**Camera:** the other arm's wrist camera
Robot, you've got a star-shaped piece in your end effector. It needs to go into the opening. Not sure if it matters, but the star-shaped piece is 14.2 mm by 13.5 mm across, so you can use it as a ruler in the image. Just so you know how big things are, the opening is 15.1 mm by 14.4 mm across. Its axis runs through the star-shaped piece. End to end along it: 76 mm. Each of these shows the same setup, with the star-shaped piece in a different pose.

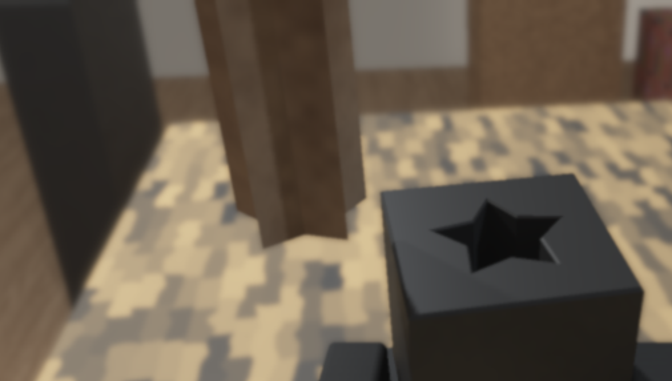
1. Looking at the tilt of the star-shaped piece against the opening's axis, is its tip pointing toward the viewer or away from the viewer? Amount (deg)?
0°

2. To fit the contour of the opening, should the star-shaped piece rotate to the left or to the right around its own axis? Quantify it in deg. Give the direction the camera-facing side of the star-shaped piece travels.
0°
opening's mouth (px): (502, 234)

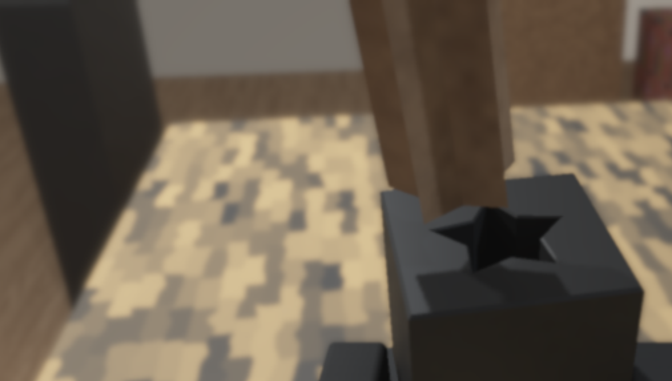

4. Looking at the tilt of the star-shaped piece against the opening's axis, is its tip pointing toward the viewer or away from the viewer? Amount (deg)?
3° away

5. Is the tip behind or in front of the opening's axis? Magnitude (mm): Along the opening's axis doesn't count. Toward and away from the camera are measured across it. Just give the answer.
1 mm in front

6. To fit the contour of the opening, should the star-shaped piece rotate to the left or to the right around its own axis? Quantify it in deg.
1° right
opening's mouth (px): (502, 234)

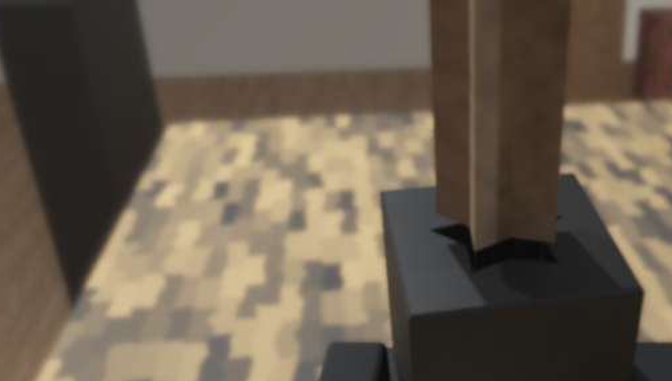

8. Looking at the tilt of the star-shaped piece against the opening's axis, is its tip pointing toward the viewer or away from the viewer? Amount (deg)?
0°

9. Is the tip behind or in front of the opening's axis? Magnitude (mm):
0 mm

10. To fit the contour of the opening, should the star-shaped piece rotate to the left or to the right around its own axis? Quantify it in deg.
0°
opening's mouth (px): (502, 234)

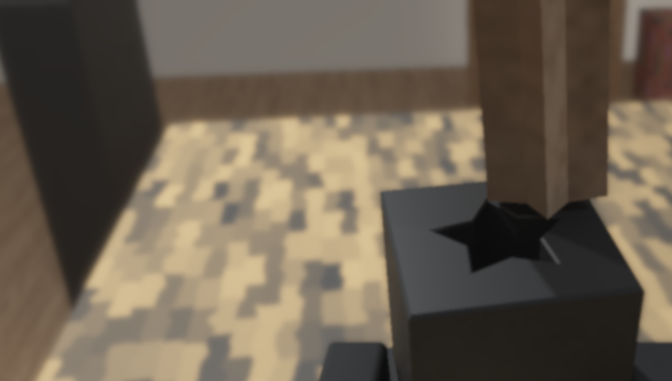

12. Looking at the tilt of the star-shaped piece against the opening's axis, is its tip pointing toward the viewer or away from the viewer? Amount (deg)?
4° toward

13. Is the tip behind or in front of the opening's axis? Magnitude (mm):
9 mm behind

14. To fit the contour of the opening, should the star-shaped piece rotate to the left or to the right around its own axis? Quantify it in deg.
21° left
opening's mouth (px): (502, 234)

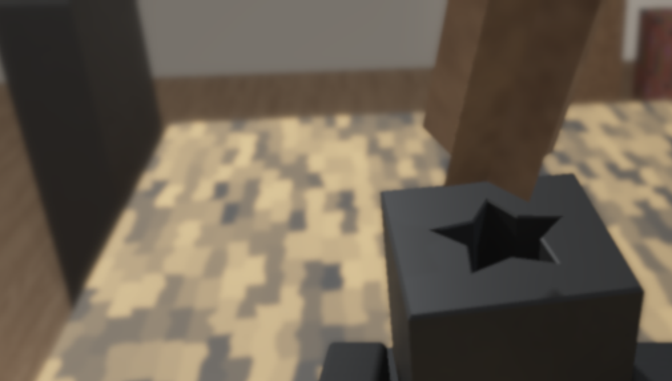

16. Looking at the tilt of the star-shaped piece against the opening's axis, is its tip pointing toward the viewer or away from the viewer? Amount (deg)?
14° away

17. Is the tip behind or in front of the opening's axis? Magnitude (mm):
1 mm in front

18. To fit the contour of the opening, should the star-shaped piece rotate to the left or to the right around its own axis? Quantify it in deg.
12° right
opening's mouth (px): (502, 234)

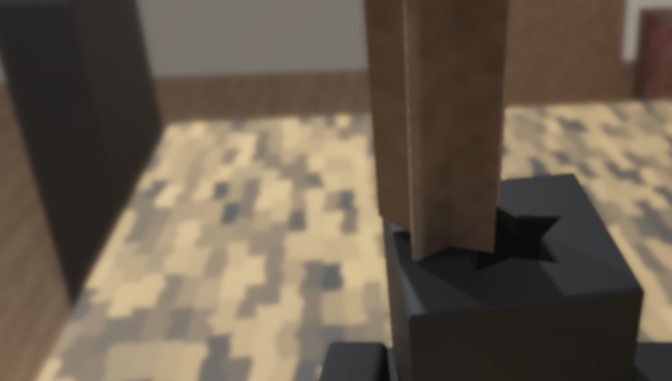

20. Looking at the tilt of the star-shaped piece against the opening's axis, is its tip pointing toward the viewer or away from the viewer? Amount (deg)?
8° away

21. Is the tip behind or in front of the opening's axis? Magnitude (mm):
1 mm behind

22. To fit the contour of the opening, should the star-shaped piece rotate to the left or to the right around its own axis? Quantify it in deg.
1° left
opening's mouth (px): (502, 234)

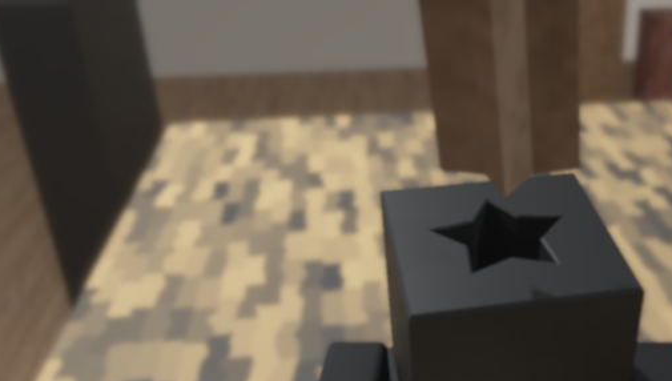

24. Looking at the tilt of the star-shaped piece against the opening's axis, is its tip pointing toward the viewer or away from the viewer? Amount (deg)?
2° away

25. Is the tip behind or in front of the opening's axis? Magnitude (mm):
2 mm in front

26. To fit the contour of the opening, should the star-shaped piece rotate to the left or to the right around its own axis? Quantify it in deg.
18° left
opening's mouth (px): (502, 234)
